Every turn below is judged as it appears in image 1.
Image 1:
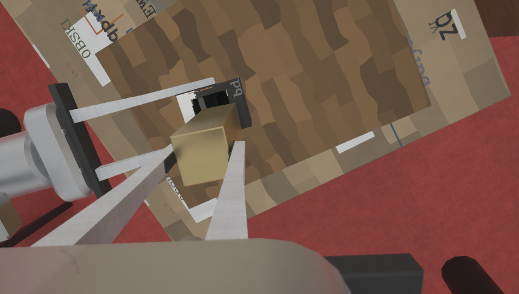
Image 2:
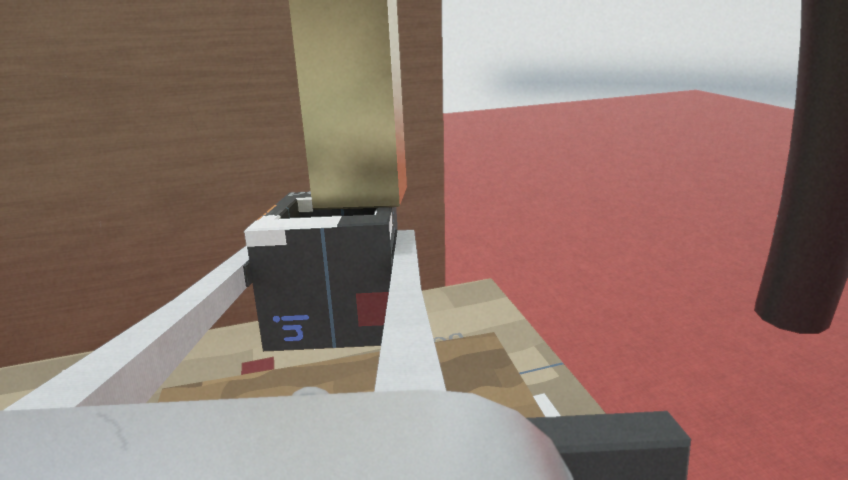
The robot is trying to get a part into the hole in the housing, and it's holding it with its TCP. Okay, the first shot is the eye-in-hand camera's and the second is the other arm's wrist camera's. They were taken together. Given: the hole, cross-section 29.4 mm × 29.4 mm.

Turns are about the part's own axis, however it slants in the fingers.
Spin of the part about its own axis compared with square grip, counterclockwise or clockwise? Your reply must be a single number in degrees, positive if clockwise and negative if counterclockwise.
-9
